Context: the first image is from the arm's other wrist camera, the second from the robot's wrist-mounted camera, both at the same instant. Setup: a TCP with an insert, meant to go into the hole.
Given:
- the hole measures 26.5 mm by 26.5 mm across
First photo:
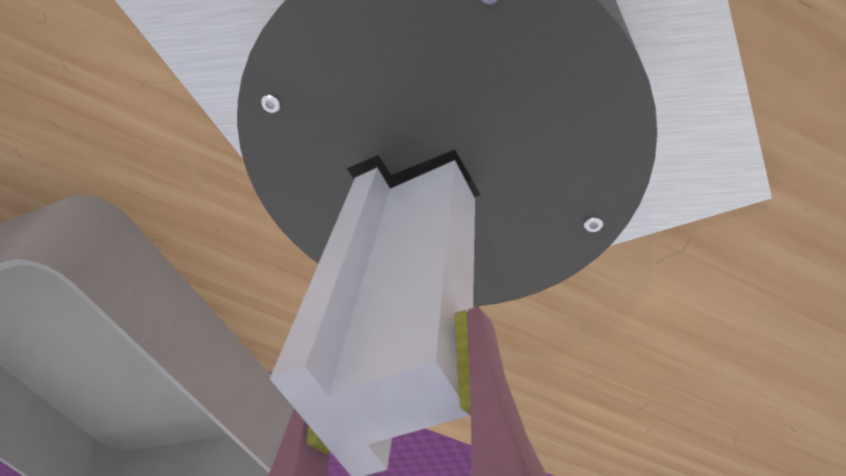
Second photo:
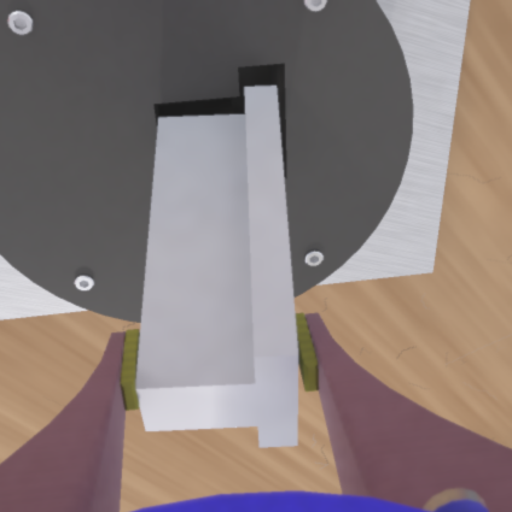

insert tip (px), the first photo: [421, 198]
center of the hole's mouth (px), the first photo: [419, 191]
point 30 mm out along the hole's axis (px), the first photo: [402, 275]
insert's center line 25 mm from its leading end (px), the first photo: [410, 255]
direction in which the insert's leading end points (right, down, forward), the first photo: [0.10, -0.52, 0.85]
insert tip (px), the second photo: [219, 138]
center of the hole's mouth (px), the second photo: [222, 129]
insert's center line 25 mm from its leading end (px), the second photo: [219, 221]
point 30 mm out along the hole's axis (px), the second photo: [237, 212]
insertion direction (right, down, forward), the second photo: [-0.14, -0.67, 0.73]
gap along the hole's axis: 3.5 mm
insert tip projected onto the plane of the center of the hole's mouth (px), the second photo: [218, 129]
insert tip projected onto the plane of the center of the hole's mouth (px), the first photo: [422, 190]
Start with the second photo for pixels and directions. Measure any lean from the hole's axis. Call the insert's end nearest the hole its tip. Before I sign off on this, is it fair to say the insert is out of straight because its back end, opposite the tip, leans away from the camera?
Yes
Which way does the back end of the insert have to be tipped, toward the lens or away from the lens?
Toward the lens
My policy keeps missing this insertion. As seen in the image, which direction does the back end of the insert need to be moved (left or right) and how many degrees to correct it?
Right, 6 degrees
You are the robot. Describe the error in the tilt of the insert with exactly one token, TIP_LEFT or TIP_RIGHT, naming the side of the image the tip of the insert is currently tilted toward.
TIP_RIGHT
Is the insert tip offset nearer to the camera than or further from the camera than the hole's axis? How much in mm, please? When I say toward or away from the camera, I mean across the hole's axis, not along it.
0.2 mm nearer
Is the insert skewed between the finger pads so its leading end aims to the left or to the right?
right
